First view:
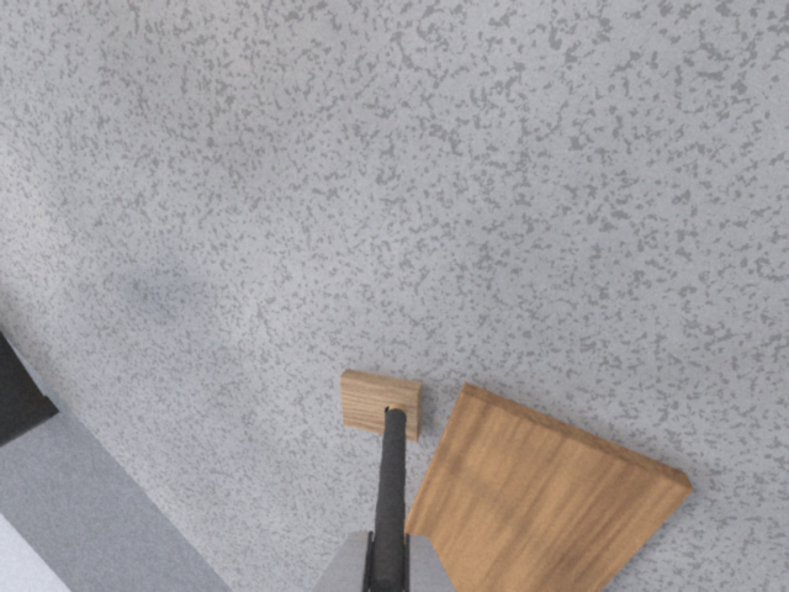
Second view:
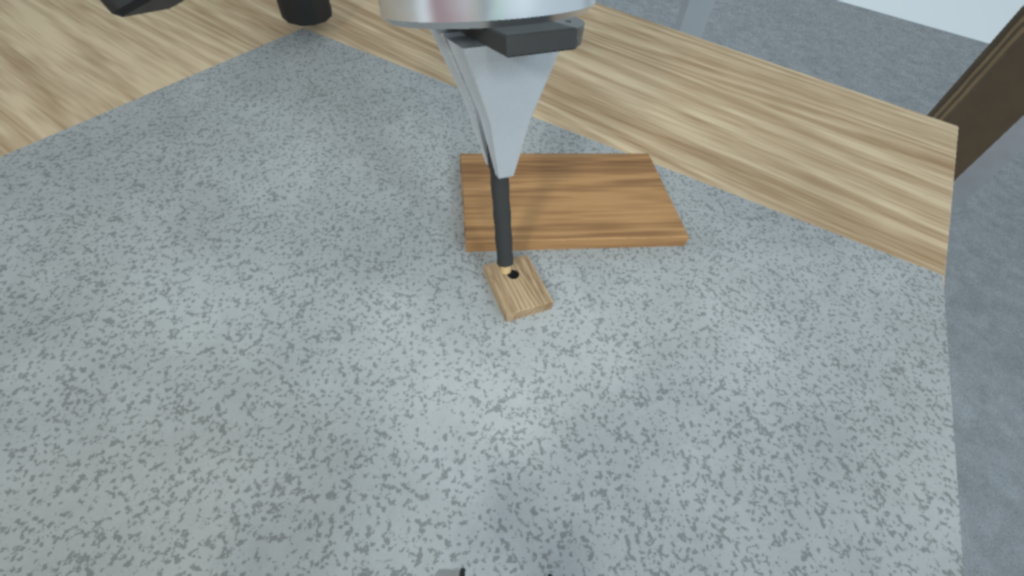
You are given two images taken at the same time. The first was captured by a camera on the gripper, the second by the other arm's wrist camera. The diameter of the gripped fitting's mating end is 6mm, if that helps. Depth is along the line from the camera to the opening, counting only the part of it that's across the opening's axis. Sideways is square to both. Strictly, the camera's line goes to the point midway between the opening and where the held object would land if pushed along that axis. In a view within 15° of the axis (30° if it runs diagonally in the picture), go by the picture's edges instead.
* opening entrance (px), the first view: (391, 412)
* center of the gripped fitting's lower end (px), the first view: (396, 408)
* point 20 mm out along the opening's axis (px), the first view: (375, 444)
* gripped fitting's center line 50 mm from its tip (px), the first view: (390, 510)
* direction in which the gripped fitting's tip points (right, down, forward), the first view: [0.04, -0.34, 0.94]
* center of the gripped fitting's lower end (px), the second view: (505, 271)
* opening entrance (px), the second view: (513, 274)
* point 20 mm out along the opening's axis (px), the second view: (516, 250)
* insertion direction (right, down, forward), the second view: [-0.08, 0.62, 0.78]
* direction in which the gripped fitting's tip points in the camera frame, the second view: [0.05, 0.79, 0.61]
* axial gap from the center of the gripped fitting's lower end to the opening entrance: 1.1 mm
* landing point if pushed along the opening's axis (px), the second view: (505, 272)
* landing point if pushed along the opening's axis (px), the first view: (396, 407)
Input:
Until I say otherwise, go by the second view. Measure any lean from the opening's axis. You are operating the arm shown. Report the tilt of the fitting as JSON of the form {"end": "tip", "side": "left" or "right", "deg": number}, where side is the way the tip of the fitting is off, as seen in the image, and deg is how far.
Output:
{"end": "tip", "side": "right", "deg": 8}
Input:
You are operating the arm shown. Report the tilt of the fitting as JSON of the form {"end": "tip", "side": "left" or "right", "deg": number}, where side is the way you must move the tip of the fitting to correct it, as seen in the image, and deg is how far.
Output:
{"end": "tip", "side": "left", "deg": 8}
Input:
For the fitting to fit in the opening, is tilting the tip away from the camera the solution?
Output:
Yes
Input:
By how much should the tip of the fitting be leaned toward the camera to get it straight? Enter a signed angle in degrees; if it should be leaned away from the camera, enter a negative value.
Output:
-14°
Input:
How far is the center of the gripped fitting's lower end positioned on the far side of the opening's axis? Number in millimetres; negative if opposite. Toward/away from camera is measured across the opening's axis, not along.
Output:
+0.7
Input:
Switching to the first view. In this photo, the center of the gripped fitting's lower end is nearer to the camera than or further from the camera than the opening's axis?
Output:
nearer
